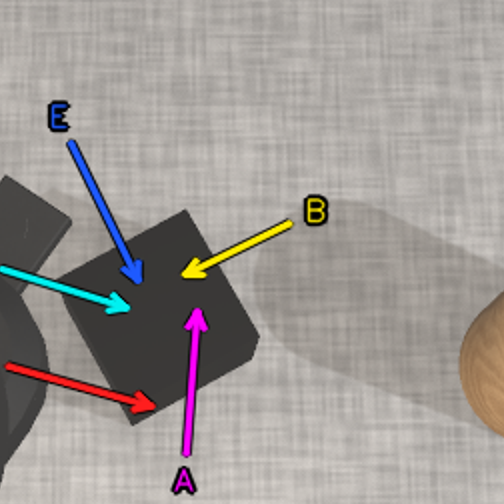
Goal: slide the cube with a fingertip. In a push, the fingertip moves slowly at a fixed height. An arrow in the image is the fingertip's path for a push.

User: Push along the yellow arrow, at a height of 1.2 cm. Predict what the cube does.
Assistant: It slides, and turns counterclockwise by about 25° (seen from above).
